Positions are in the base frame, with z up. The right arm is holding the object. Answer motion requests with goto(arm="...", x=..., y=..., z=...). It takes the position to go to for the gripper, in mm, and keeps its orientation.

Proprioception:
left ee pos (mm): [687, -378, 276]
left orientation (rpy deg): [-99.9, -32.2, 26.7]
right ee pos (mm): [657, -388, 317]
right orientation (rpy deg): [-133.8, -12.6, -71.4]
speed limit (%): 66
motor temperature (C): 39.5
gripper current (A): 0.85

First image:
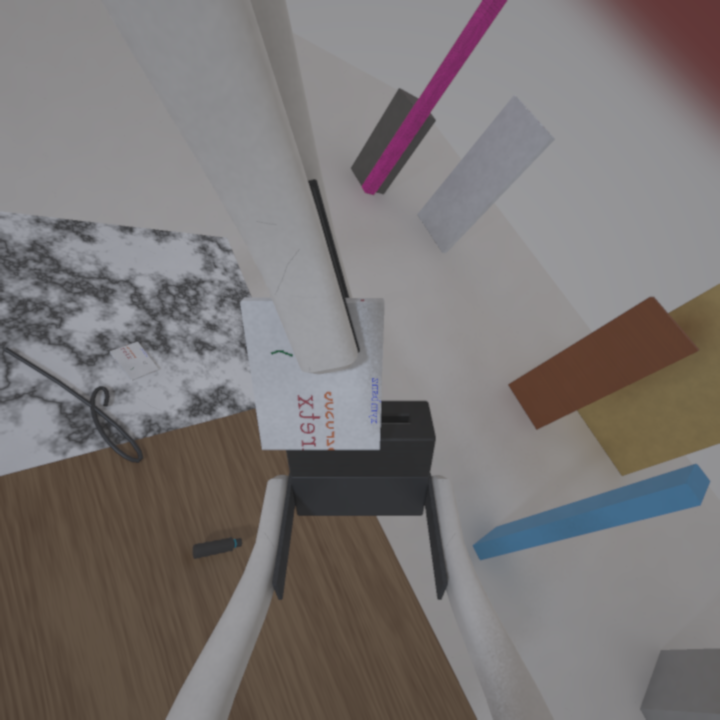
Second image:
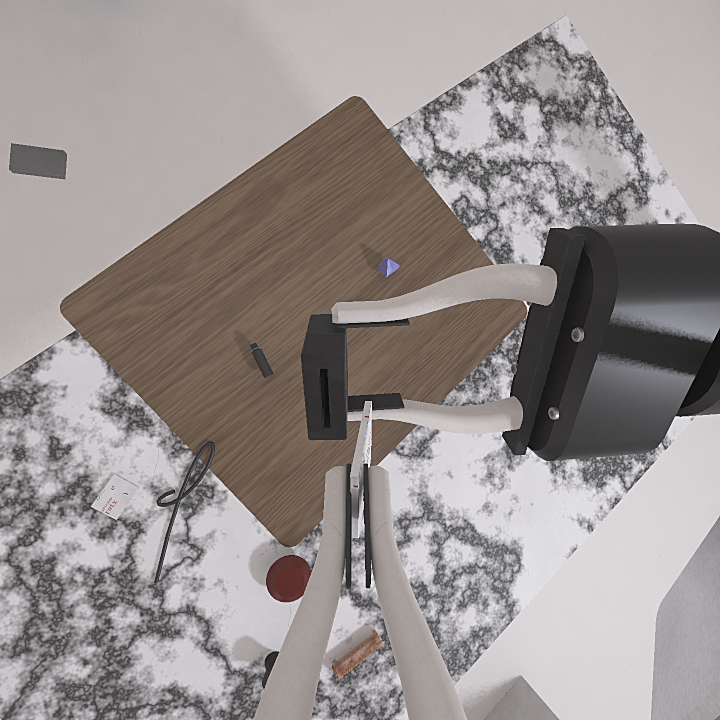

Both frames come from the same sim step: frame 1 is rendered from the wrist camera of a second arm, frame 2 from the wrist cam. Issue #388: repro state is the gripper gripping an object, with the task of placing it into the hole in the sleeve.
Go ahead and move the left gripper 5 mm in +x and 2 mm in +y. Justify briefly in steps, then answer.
Now at [687, -378, 276]
Move by [5, 2, 0]
x: 687 + 5 = 692
y: -378 + 2 = -376
z: 276 + 0 = 276
So: goto(arm="left", x=692, y=-376, z=276)
